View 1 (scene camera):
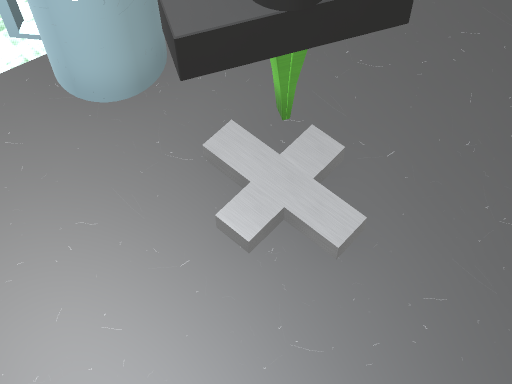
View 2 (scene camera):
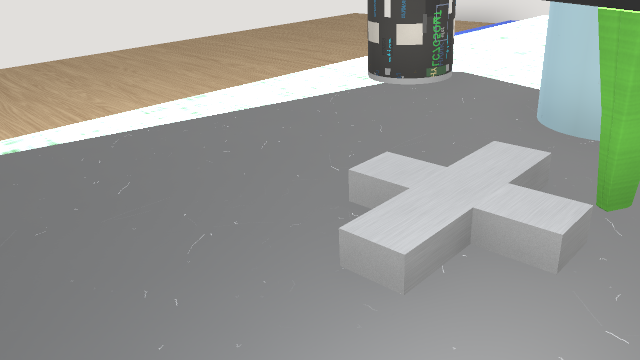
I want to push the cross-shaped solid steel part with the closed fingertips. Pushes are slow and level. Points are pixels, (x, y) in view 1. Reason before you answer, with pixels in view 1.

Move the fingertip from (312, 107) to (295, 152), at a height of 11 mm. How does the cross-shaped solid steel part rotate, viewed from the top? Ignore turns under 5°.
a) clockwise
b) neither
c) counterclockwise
Center of mass: (281, 186)
Looking along the push, its line passes 1 mm left of the center of mass.
The fingertip meets that side 66° from head-on, so it slides along it, and the force ends up left of the center of mass.
That turns it clockwise.
Answer: a
